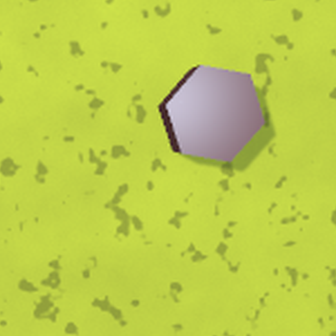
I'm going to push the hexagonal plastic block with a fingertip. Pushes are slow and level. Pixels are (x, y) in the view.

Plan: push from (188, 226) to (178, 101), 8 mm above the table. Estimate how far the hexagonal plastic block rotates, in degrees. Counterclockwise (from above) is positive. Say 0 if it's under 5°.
-30
